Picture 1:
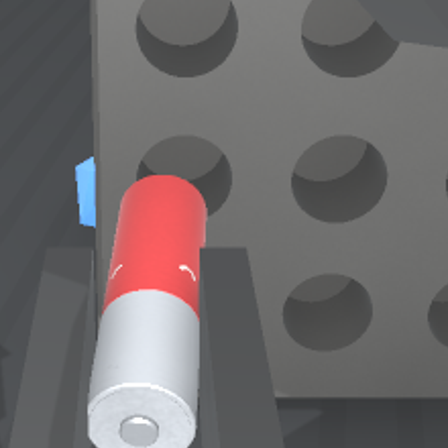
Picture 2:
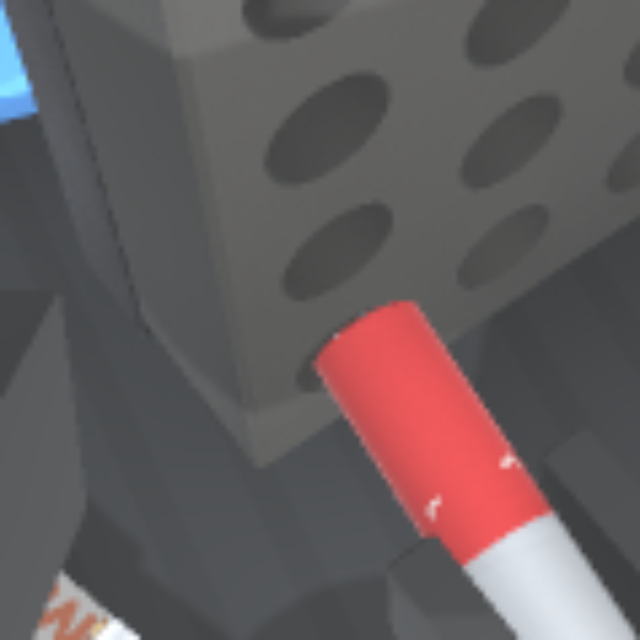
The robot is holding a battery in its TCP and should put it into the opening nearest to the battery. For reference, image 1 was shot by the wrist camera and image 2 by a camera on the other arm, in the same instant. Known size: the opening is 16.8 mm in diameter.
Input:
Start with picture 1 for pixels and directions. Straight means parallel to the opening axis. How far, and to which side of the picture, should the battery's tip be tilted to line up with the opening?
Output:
5° to the left

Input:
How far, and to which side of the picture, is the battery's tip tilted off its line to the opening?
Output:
5° to the right

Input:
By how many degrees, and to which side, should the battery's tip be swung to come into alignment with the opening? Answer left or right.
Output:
5 degrees, left

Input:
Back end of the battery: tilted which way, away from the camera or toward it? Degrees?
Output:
Away from the camera, 8°

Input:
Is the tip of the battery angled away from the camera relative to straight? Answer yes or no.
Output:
no

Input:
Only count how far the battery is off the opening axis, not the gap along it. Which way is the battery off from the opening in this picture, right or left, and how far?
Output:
Left, 4 mm

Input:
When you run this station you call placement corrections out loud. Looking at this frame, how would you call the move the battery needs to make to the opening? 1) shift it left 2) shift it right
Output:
2

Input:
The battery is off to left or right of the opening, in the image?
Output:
Left
